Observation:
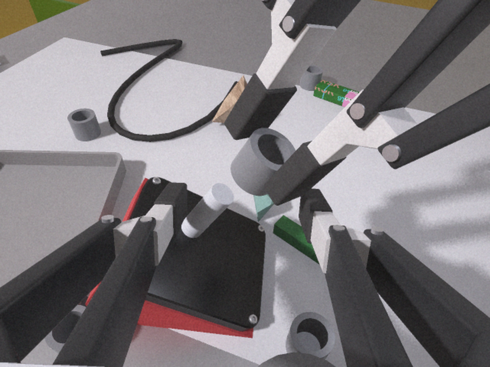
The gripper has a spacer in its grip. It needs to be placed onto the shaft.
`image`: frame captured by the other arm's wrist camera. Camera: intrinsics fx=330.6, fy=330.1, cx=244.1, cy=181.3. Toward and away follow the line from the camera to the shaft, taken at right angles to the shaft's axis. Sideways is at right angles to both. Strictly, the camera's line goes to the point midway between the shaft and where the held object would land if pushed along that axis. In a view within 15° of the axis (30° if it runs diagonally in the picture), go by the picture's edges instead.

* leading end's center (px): [252, 174]
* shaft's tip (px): [222, 193]
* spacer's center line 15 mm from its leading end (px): [268, 156]
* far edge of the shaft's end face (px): [228, 187]
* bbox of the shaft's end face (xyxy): [211, 183, 233, 204]
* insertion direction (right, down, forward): [-0.52, 0.55, 0.65]
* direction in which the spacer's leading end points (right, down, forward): [-0.44, 0.53, 0.73]
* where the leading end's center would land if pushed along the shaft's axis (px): [227, 201]
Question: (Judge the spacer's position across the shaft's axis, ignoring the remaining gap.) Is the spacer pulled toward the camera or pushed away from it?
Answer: pulled
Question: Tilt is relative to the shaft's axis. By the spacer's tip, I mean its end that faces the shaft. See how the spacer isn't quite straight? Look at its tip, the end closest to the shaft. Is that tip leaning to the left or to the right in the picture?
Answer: Right
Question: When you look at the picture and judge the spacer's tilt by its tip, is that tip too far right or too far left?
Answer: The tip is too far right.
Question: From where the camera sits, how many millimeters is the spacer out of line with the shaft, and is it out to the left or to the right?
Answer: 4.4 mm, to the right
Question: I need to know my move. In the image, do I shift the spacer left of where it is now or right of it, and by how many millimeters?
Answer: Left of it, 4.4 mm
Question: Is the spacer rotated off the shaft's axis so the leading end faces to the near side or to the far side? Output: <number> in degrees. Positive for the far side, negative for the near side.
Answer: 6
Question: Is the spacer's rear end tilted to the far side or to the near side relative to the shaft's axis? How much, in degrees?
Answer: 6 degrees to the near side
